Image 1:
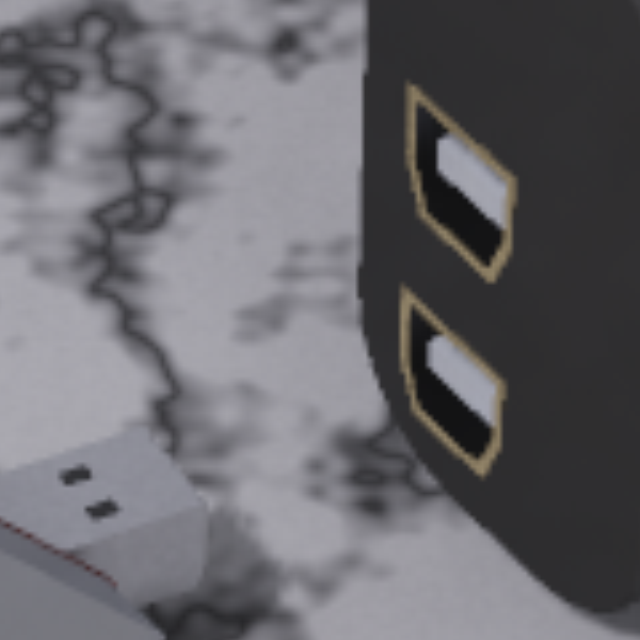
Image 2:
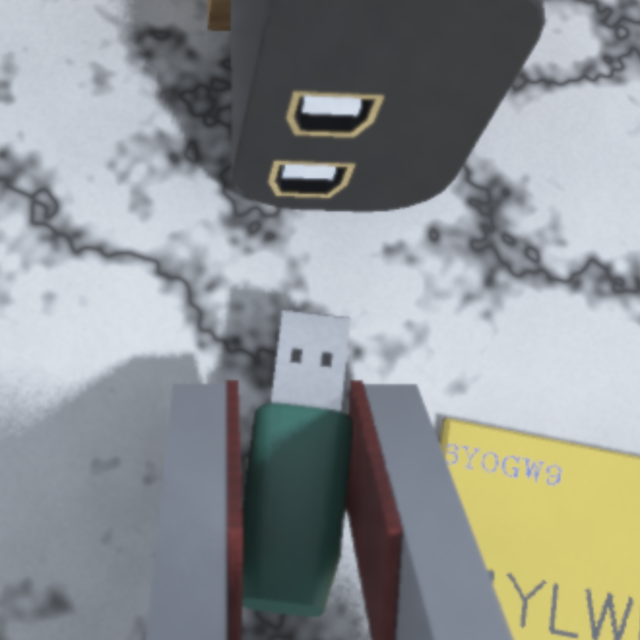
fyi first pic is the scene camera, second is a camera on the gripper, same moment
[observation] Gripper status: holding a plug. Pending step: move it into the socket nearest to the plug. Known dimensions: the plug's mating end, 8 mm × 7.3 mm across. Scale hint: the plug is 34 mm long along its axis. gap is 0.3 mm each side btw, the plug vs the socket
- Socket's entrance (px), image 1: x=450, y=389
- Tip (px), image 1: x=178, y=510
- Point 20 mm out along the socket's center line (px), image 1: x=176, y=527
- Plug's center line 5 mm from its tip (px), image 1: x=101, y=537
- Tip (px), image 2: x=314, y=324
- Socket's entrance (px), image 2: x=308, y=179
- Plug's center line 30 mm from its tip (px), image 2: x=286, y=569
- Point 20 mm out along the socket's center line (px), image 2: x=313, y=329
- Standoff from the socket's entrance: 19.8 mm
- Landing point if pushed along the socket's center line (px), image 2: x=310, y=175
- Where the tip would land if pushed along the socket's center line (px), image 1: x=450, y=374
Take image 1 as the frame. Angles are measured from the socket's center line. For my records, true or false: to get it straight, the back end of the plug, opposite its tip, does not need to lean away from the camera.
True
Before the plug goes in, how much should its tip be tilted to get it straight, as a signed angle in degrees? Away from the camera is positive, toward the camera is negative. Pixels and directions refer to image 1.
+3.8°
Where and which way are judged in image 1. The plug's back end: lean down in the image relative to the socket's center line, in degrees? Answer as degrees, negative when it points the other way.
-7.2
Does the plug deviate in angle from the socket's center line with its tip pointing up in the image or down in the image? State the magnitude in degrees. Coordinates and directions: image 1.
Down, 7.2°
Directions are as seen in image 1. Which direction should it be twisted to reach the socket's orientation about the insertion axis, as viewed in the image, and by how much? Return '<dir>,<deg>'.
clockwise,5.5
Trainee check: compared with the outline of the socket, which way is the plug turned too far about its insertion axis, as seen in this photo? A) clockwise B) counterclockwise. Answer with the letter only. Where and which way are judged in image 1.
B
